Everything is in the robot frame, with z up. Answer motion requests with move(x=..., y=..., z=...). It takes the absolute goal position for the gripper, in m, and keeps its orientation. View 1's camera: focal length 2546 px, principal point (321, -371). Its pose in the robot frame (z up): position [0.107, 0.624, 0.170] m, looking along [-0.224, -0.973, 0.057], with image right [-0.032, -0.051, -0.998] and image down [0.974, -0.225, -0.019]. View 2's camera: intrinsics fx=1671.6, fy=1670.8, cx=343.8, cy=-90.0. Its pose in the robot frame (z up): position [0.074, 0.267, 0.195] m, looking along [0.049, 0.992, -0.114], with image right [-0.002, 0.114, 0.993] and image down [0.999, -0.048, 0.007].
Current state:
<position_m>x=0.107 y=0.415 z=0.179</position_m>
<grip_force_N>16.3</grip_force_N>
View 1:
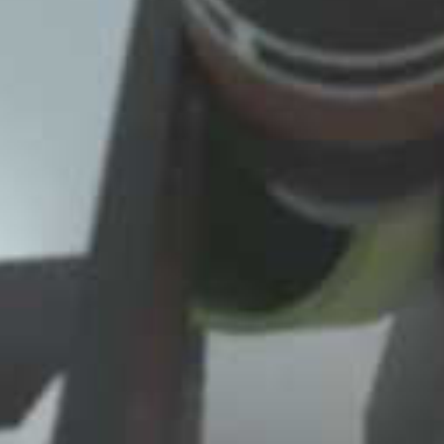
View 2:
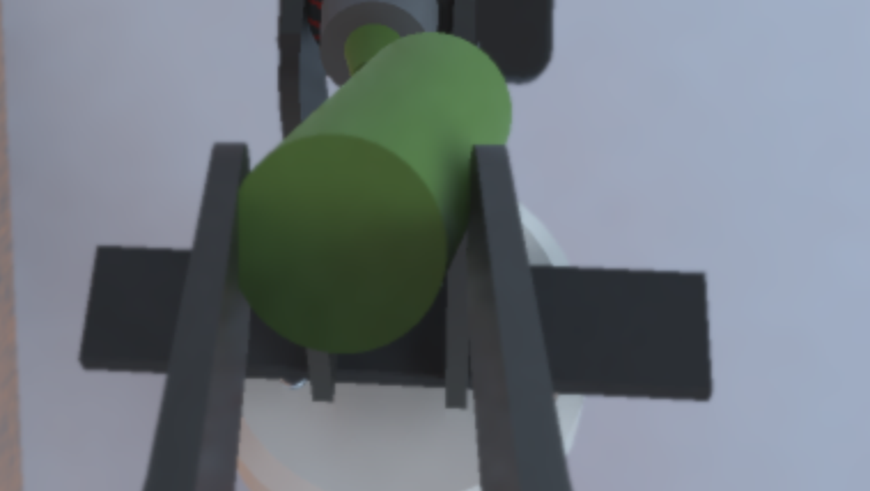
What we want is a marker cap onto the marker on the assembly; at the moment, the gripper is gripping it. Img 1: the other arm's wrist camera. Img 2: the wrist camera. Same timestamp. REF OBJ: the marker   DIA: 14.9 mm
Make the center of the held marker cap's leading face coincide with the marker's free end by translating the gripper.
move(x=0.105, y=0.423, z=0.171)
